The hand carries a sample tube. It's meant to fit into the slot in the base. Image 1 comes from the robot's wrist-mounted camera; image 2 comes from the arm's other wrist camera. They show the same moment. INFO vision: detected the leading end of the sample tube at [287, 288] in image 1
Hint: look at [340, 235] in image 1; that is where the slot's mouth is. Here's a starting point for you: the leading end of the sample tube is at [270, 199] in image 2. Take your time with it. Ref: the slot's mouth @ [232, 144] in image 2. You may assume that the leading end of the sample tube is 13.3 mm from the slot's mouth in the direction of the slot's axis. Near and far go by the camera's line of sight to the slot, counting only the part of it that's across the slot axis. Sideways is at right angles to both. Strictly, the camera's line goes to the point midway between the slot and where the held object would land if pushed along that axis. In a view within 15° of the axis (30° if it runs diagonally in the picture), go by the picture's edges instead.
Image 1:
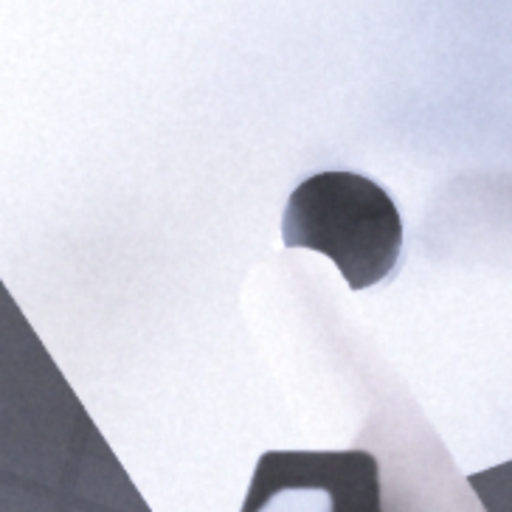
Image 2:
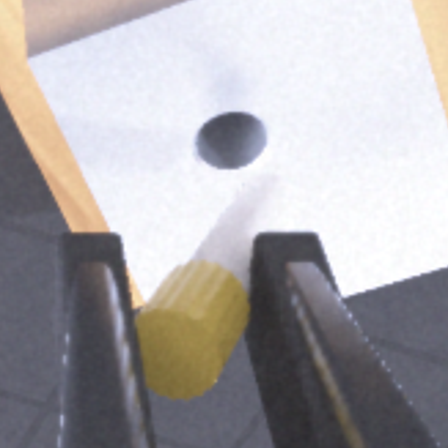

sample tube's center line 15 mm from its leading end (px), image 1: [353, 405]
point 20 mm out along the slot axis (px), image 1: [312, 319]
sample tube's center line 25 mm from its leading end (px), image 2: [227, 265]
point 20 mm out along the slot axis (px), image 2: [259, 230]
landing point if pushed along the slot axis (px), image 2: [251, 143]
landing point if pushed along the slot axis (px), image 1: [308, 235]

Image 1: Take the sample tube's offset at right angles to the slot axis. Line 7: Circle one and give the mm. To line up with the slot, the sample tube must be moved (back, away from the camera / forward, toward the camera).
Forward, toward the camera, 1.2 mm

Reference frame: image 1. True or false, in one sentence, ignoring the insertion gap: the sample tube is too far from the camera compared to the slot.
True, it is too far from the camera.

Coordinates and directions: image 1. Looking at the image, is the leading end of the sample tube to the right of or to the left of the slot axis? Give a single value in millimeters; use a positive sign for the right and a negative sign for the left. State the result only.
-2.6

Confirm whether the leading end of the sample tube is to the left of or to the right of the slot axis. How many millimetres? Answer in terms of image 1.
2.6 mm left

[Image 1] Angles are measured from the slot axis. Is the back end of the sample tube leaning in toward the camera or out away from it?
away

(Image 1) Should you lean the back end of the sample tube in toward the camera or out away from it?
toward

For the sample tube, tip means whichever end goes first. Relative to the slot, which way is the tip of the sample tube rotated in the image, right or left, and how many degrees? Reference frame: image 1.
Left, 30 degrees

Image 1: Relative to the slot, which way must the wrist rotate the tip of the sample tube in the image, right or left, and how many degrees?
Right, 30 degrees

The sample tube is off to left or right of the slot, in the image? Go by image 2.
Right

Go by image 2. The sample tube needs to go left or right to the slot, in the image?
Left
